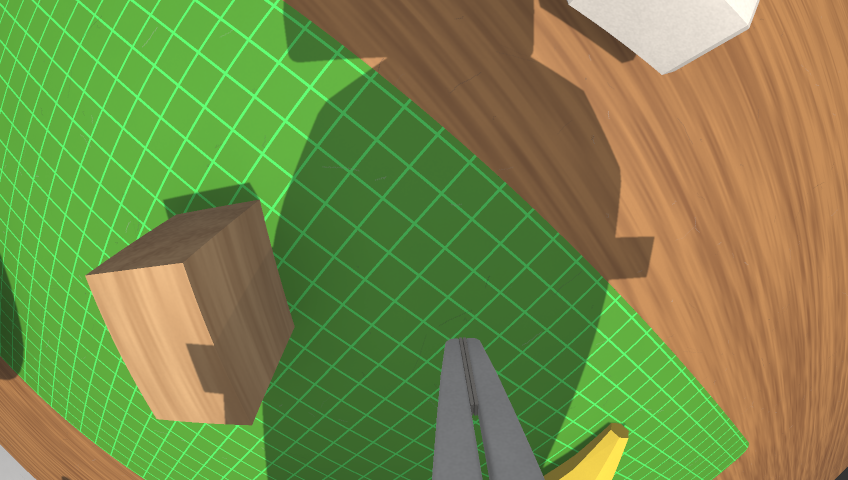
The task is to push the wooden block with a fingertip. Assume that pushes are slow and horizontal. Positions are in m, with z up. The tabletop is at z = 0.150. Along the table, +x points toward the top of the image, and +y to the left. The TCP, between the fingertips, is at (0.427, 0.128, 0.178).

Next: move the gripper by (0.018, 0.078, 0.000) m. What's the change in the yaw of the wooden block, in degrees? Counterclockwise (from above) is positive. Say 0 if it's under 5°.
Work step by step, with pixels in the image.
The push goes from (462, 342) to (195, 286).
In the image, it goes mostly left.
The center of mass is at (203, 307). Projected to the push's height, it's at (200, 311).
The push's line passes above the center of mass.
Pushing left, above the center of mass, turns it counterclockwise.
Answer: 30
